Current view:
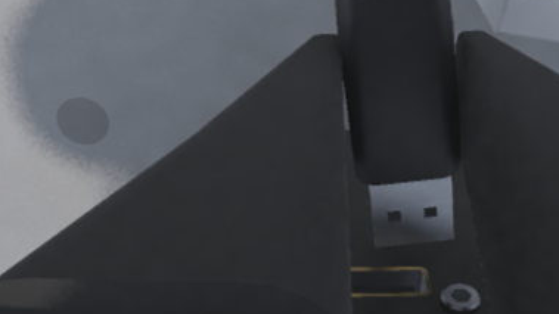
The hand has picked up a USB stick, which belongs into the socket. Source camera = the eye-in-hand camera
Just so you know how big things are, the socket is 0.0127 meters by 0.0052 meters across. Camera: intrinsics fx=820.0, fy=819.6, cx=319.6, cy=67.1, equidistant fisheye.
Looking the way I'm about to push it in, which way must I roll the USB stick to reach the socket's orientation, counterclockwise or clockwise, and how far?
Counterclockwise, 2°.
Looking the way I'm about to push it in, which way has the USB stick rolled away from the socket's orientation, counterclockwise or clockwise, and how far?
Clockwise, 2°.
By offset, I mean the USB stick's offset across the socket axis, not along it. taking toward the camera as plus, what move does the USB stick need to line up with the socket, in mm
+6.3 mm
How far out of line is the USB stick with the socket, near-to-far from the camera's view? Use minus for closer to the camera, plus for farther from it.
+6.3 mm
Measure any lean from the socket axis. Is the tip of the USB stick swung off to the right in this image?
Yes.
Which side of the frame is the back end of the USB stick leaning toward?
Left
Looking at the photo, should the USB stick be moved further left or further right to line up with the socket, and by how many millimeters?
Further left, 3.8 mm
